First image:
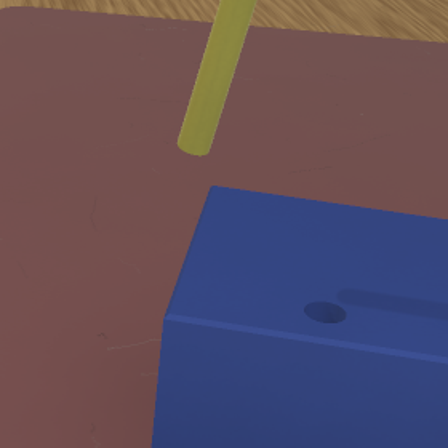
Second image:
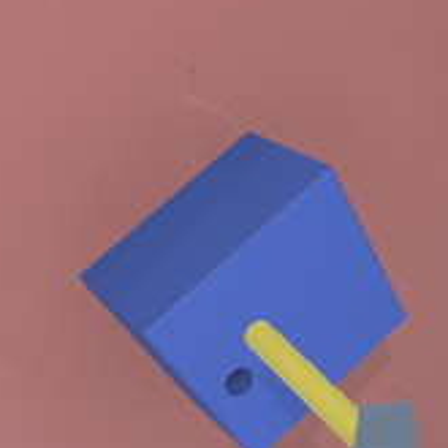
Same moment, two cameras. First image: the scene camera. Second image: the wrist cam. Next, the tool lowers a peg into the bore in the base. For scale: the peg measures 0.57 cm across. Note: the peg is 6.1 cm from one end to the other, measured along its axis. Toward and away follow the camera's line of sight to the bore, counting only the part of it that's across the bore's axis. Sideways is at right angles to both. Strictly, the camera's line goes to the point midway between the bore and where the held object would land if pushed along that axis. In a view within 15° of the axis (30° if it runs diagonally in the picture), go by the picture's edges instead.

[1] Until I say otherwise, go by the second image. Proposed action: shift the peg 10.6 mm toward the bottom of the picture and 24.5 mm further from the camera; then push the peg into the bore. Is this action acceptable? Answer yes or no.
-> No. Tilt the peg's rear end 6° toward the top of the picture and 10° nearer to the camera, pivoting on its tip. Then make that move, and push it straight in.
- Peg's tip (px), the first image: [193, 146]
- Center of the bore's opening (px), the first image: [325, 312]
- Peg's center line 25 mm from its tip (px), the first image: [233, 16]
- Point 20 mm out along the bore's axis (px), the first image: [340, 206]
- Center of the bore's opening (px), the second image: [239, 382]
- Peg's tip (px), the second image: [257, 333]
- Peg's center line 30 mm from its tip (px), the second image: [351, 425]
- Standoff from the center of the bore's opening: 24.5 mm
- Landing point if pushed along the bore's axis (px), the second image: [197, 289]
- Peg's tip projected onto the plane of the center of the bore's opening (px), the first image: [180, 274]
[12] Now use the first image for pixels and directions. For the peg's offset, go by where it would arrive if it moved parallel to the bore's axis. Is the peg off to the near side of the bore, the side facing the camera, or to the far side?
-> far
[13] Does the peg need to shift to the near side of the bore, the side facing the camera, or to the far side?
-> near
